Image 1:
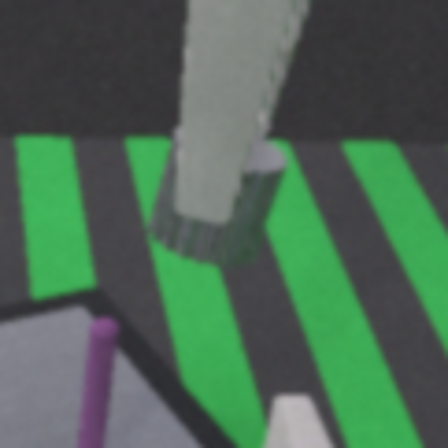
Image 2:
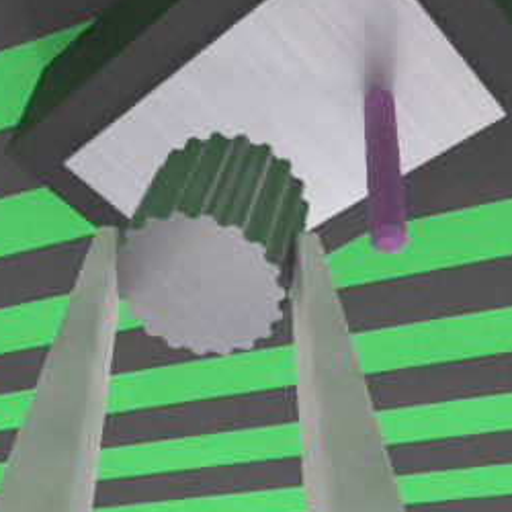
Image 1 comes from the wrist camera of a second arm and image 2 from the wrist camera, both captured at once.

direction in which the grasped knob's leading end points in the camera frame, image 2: [0.26, -0.61, 0.75]
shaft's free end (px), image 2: (388, 244)
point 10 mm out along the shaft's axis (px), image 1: (109, 284)
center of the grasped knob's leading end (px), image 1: (201, 240)
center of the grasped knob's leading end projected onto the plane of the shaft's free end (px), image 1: (196, 272)
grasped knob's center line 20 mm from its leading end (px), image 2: (201, 275)
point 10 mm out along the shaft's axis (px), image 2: (391, 282)
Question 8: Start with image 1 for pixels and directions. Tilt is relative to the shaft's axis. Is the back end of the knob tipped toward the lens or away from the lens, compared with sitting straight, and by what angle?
Away from the lens, 6°
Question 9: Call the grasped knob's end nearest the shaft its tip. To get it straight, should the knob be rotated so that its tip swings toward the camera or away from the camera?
Away from the camera
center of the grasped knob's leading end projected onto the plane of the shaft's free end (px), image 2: (234, 170)
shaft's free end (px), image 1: (104, 322)
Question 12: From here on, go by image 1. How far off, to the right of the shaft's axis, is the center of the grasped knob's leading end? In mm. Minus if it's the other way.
19.2
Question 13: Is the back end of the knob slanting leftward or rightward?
It slants rightward.
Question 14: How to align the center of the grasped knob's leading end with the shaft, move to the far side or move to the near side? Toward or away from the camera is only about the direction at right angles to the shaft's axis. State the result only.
near side
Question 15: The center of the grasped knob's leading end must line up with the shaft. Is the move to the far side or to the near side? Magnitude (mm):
near side, 25.5 mm
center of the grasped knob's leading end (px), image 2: (230, 203)
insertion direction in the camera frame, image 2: [0.12, -0.71, 0.70]
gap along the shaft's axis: 8.8 mm
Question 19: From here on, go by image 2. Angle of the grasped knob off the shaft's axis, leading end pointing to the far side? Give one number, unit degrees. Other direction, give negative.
7
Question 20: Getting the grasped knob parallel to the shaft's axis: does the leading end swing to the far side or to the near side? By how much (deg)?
near side, 7 deg
